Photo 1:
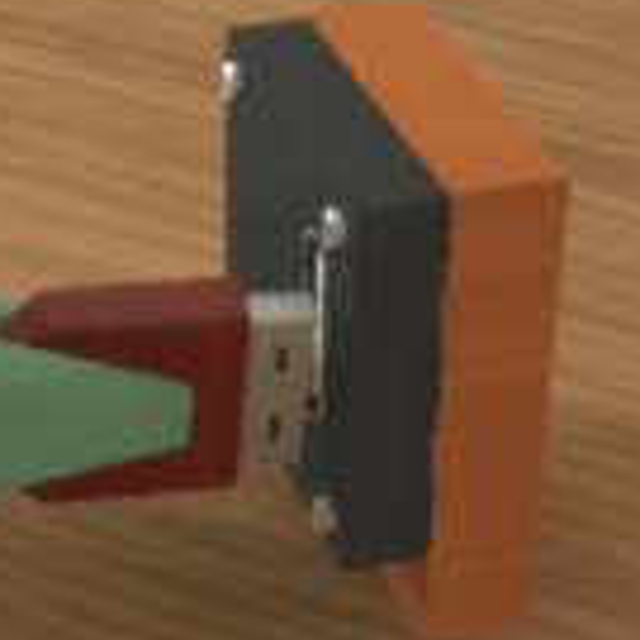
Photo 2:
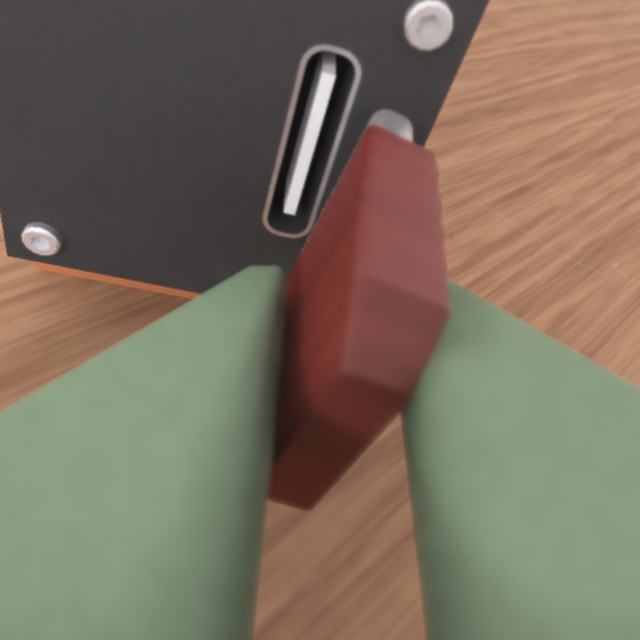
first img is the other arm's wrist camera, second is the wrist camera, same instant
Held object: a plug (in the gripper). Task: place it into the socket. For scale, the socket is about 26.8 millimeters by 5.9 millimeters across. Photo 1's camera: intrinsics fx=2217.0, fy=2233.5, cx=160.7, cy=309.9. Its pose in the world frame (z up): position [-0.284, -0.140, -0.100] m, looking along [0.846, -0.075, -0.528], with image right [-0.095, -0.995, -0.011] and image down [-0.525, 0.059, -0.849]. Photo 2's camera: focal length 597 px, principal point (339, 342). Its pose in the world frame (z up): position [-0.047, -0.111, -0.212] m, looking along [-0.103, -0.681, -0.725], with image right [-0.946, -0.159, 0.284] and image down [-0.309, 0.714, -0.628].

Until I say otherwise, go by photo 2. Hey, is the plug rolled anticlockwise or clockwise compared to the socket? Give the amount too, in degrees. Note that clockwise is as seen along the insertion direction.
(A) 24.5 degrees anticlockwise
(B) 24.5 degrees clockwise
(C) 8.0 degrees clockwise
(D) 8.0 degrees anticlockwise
C
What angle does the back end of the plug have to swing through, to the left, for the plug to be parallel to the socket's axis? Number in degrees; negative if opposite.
-4.6
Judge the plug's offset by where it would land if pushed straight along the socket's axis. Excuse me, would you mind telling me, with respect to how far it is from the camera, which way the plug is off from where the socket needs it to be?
Too far from the camera
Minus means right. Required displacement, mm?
5.8 mm
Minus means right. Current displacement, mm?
-5.8 mm
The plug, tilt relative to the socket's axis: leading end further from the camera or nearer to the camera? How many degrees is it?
Further, 3.2 degrees
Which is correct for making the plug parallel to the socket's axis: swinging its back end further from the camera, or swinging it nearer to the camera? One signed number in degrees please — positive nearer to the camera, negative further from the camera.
-3.2
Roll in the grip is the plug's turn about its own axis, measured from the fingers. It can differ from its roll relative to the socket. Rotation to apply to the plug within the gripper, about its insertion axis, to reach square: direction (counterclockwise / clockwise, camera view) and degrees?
counterclockwise, 24.7°
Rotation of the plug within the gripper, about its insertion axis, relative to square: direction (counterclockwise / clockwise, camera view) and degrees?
clockwise, 24.7°
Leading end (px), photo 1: (305, 378)
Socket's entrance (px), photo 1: (312, 327)
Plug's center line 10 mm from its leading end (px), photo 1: (228, 384)
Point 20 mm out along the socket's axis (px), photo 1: (163, 351)
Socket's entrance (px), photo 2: (306, 154)
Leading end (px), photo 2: (350, 199)
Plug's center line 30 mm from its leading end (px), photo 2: (332, 368)
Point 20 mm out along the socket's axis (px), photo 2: (301, 256)
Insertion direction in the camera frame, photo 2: [-0.01, -0.76, 0.65]
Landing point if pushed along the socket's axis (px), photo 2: (350, 184)
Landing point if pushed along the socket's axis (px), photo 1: (329, 374)
